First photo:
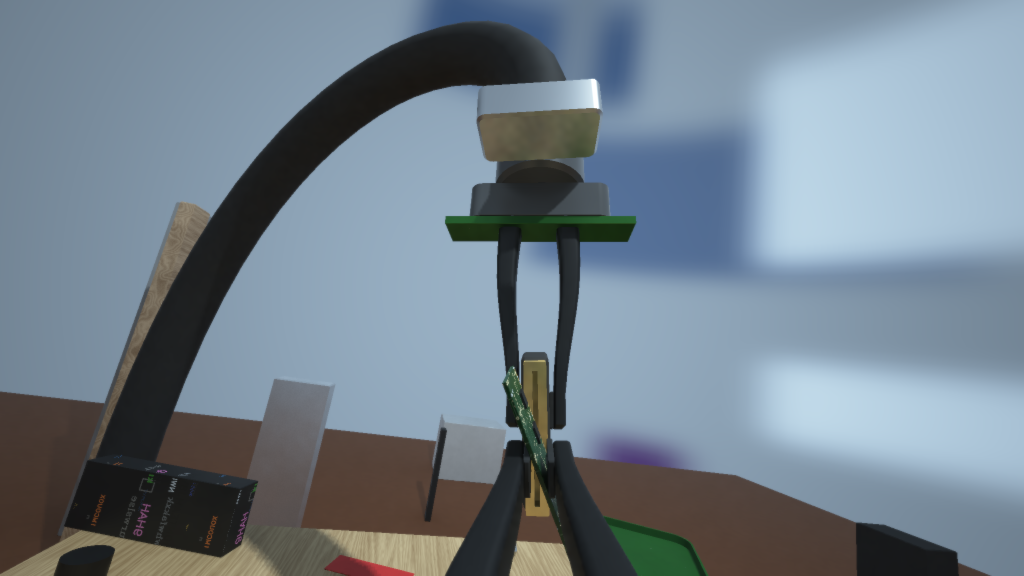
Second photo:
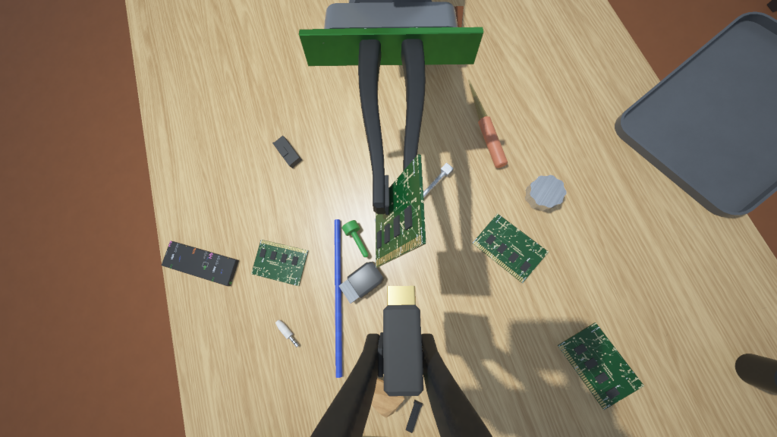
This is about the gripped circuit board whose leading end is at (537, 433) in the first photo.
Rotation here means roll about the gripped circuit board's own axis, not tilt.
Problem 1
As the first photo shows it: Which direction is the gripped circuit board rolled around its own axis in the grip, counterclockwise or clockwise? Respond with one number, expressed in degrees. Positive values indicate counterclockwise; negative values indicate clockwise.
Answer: 20.4
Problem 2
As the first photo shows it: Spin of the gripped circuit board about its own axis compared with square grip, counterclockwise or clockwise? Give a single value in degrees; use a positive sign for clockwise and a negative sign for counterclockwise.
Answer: -20.4
